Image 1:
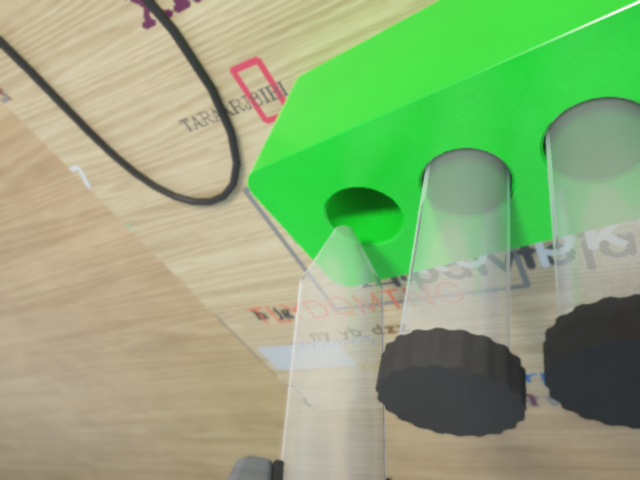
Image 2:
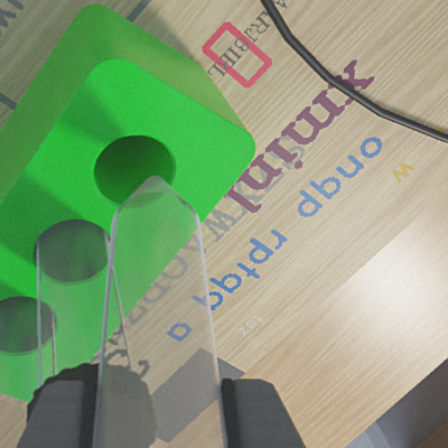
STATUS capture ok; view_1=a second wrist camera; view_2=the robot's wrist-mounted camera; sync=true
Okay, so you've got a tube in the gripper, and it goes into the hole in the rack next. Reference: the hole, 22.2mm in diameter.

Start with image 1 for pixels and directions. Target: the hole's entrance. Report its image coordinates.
(363, 218)

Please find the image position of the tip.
(343, 231)

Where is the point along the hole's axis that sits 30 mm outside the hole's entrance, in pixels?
(342, 302)

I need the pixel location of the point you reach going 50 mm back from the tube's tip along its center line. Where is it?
(335, 408)

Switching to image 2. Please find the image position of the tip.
(155, 184)

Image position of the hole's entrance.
(134, 172)

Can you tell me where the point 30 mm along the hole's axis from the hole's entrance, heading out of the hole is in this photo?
(153, 238)

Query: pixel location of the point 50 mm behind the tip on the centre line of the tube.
(157, 330)

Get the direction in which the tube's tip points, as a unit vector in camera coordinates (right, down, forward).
[0.00, -0.45, 0.89]

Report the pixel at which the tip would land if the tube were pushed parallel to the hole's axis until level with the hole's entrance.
(150, 169)

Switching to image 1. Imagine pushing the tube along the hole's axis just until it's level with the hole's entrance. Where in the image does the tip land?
(349, 212)

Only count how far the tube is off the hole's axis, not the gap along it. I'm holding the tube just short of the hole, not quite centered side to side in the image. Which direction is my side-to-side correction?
Rightward.

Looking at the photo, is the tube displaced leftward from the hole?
Yes

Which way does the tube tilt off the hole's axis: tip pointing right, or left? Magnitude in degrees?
left, 10 deg

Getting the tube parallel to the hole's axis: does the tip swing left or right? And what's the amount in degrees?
right, 10 deg
